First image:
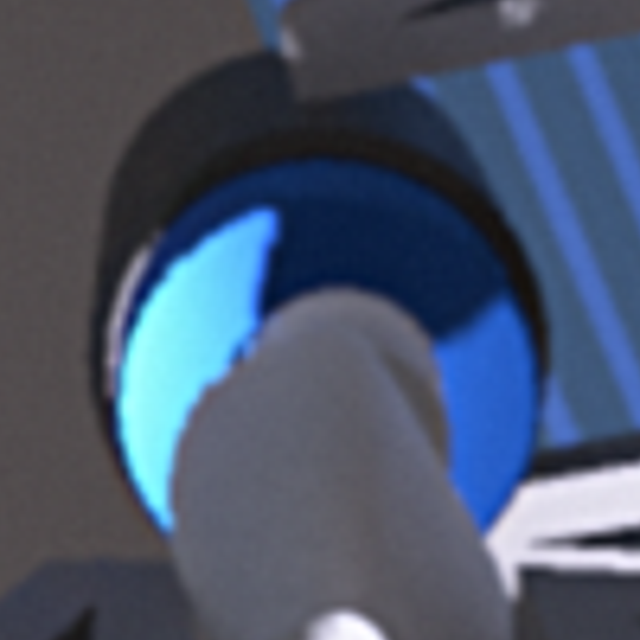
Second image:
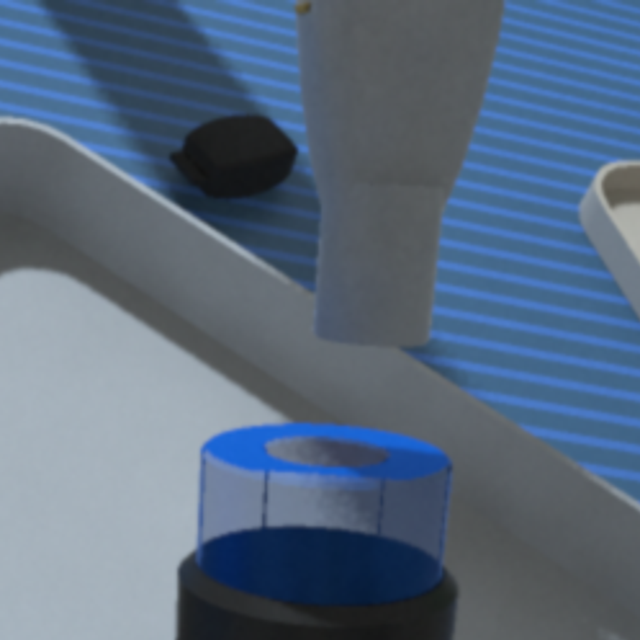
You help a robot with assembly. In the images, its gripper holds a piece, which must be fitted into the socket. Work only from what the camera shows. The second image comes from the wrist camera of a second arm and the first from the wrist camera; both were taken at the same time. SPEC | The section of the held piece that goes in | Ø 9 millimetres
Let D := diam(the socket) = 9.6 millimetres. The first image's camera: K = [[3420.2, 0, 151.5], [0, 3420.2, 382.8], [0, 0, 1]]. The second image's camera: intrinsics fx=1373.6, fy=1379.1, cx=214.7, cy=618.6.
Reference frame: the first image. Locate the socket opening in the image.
[328, 404]
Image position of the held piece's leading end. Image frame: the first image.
[339, 388]
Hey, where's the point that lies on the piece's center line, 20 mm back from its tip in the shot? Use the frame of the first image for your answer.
[344, 504]
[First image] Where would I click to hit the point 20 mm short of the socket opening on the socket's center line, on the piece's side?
[349, 514]
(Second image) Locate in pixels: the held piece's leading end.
[370, 339]
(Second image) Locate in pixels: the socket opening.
[326, 450]
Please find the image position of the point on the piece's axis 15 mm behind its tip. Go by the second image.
[388, 131]
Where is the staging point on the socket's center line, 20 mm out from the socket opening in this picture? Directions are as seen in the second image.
[345, 187]
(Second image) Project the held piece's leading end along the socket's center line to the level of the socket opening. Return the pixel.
[361, 454]
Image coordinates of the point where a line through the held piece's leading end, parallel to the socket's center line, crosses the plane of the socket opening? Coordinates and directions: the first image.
[330, 345]
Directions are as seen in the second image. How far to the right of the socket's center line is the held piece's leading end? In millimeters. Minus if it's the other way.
+2.8
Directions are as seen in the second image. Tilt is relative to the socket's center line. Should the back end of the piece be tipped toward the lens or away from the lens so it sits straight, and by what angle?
Toward the lens, 2.1°
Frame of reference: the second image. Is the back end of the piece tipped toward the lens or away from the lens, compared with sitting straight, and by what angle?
Away from the lens, 2.1°
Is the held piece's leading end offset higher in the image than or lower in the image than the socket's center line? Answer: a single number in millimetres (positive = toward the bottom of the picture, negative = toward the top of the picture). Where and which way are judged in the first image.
-2.8
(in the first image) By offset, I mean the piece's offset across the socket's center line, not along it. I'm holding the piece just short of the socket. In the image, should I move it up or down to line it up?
down
